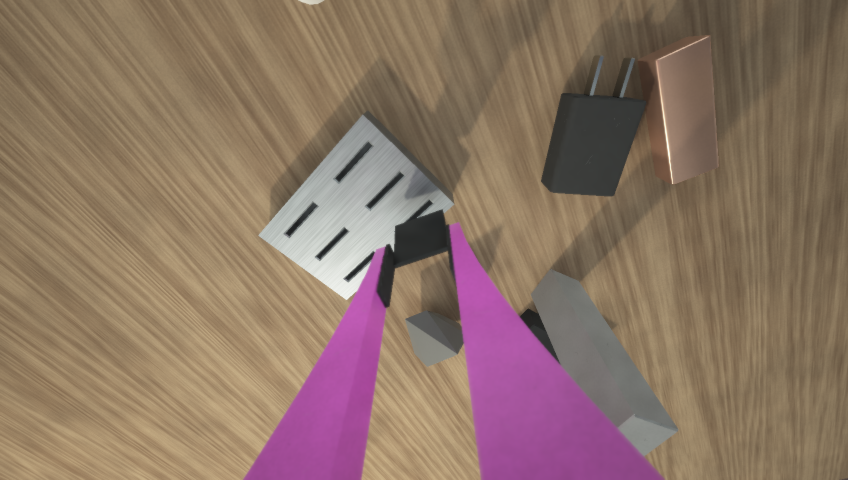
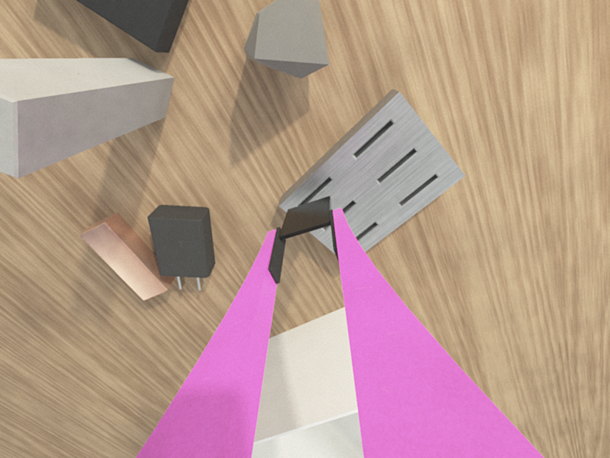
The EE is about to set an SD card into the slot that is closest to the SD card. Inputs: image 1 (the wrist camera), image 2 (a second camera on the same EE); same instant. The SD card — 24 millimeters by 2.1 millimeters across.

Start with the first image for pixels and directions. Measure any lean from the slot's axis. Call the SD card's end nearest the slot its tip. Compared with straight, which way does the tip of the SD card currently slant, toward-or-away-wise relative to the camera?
Toward the camera

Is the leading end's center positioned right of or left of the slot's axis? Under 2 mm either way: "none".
Right

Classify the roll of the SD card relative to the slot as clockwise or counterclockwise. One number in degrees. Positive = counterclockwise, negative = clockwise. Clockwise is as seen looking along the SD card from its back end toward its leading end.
-24

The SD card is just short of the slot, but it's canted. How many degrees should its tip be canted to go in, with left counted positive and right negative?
-4°

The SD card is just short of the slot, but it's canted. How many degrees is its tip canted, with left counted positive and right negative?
+4°

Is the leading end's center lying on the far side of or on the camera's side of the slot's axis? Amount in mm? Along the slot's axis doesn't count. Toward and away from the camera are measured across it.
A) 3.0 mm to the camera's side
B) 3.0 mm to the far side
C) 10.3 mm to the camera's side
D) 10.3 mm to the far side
A

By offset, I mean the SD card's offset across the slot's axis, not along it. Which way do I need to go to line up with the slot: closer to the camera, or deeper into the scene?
Deeper into the scene.
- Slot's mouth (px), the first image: [413, 217]
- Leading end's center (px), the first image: [419, 219]
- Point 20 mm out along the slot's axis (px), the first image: [412, 236]
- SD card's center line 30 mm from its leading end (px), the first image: [422, 254]
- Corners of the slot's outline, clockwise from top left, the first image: [395, 231], [429, 200], [433, 203], [399, 234]
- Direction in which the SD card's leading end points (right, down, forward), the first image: [-0.05, -0.53, 0.85]
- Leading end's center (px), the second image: [309, 204]
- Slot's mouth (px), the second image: [314, 193]
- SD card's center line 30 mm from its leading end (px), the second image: [304, 229]
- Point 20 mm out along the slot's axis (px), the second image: [315, 210]
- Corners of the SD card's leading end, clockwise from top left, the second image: [287, 209], [329, 195], [331, 199], [289, 212]
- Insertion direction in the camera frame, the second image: [0.00, -0.49, 0.87]
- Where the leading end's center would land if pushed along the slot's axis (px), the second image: [309, 198]
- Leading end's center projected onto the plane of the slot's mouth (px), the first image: [419, 212]

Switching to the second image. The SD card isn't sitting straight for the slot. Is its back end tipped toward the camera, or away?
Toward
